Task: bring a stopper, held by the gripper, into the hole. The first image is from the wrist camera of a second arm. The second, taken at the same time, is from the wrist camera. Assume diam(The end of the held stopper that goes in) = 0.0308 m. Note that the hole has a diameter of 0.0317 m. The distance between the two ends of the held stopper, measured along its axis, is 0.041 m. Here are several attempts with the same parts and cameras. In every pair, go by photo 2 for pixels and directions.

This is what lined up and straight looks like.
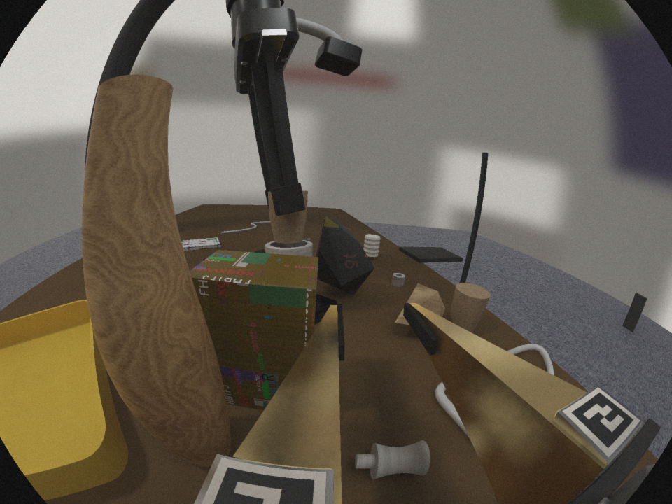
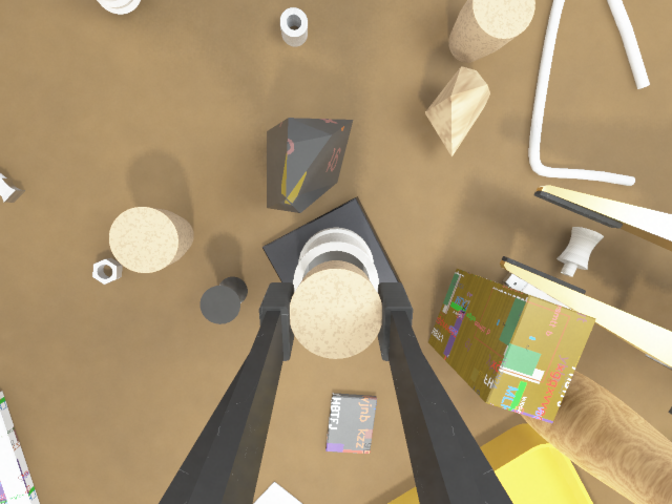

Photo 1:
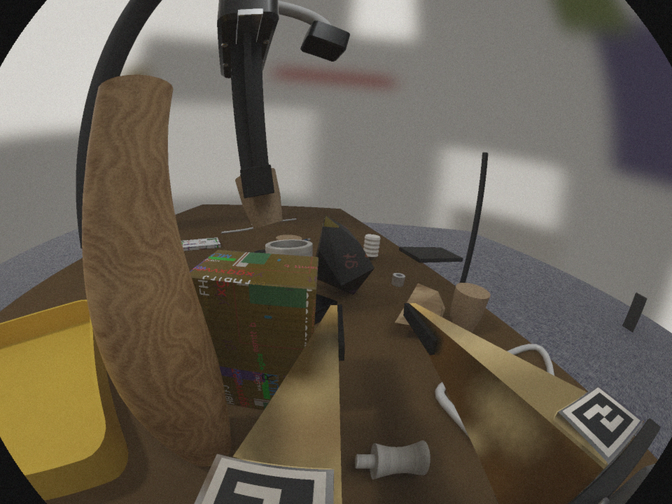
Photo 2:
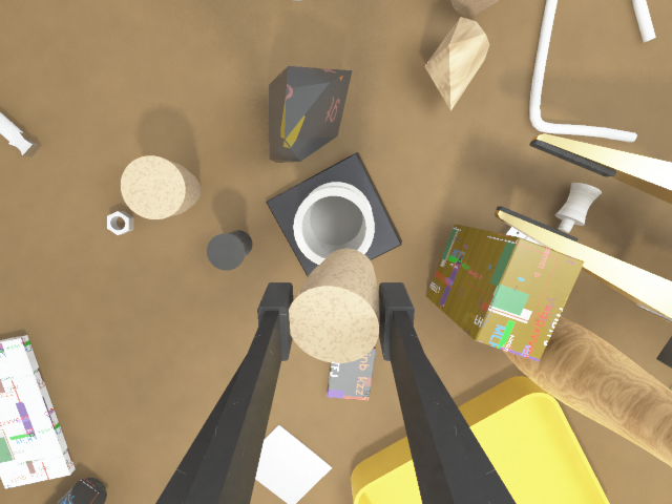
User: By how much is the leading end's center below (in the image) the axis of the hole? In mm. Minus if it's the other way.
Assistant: 17
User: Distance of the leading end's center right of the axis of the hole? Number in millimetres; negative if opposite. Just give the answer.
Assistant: 7
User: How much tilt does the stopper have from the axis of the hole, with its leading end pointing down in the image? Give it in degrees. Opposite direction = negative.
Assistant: -13
